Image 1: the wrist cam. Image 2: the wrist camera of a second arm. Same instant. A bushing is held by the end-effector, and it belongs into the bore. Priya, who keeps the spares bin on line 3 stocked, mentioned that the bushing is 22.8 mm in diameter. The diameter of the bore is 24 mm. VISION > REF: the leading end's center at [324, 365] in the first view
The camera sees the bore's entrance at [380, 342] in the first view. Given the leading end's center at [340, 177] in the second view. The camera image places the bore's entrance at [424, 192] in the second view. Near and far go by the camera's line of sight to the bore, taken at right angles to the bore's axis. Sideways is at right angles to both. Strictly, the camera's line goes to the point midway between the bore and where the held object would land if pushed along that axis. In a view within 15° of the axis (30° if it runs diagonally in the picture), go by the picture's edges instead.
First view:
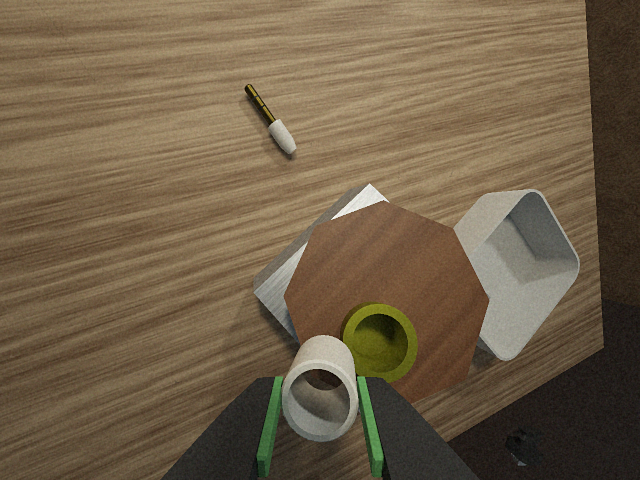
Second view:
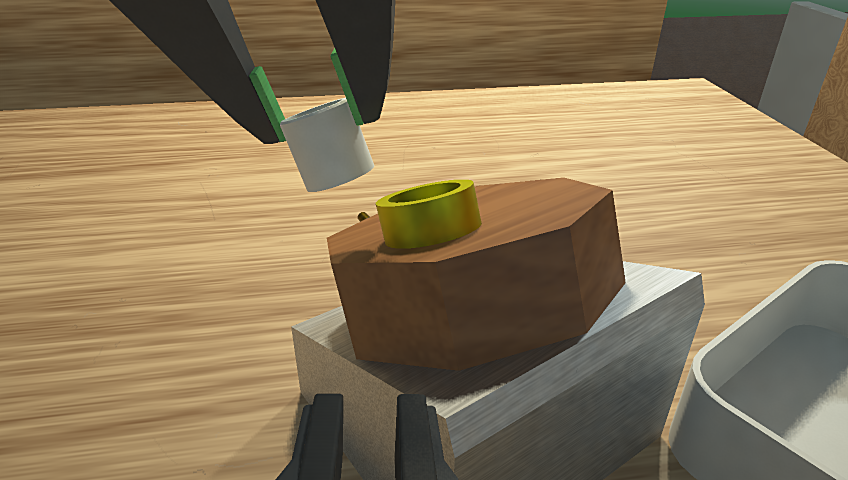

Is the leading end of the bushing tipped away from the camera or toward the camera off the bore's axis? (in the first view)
Toward
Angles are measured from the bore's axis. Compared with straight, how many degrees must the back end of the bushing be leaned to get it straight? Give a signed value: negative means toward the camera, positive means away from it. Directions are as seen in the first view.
-3.0°
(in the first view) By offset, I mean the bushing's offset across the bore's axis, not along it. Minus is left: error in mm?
-24.4 mm
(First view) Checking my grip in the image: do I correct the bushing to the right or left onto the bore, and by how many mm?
Right, 24.4 mm
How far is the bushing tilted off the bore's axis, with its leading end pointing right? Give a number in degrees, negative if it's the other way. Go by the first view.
7.5
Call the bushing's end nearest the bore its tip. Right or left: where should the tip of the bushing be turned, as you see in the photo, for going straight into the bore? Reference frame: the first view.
left
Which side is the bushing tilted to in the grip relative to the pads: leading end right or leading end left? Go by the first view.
Right
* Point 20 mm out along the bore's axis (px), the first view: [394, 356]
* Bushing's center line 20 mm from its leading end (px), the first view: [319, 396]
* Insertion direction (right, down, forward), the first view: [0.00, 0.18, 0.98]
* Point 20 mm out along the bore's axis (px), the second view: [410, 130]
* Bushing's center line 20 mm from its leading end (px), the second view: [317, 117]
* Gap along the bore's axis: 10.5 mm
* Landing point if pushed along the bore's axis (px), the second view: [348, 209]
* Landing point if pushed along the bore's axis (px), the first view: [323, 357]
